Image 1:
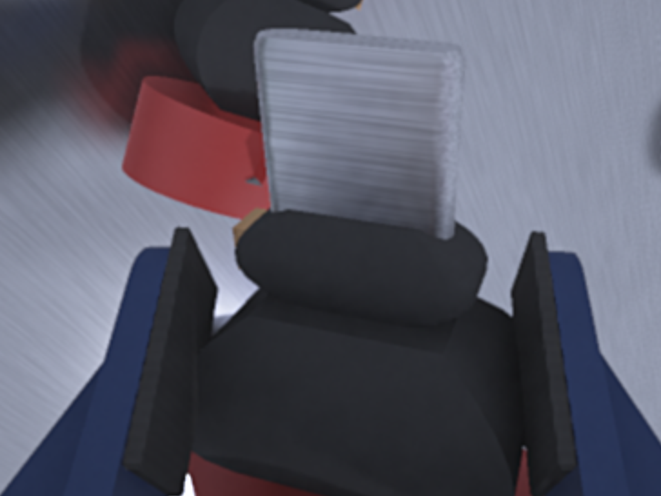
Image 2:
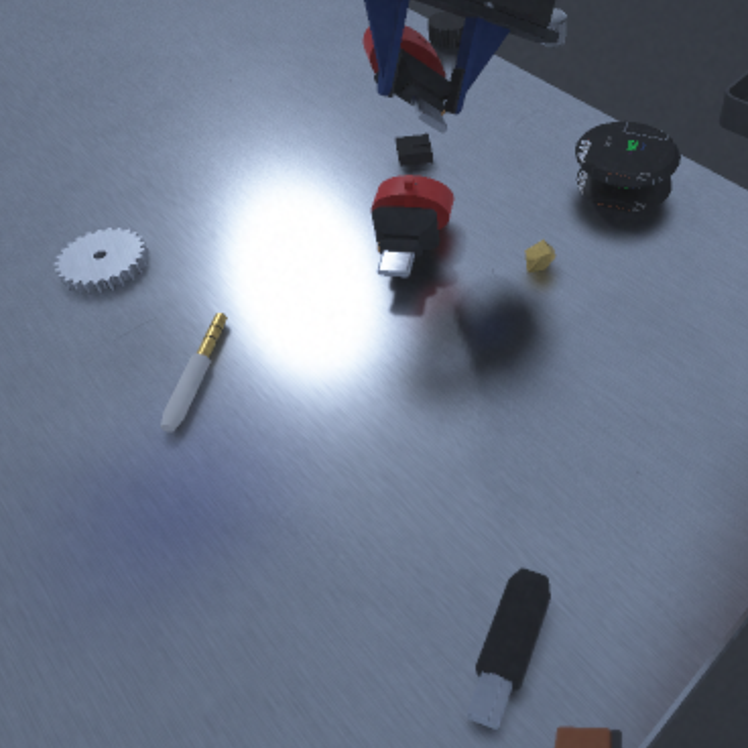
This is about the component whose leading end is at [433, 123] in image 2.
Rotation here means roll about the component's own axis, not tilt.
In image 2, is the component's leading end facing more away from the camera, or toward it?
Toward

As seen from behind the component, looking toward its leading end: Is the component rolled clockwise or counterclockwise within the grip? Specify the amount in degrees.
Counterclockwise, 17.4°
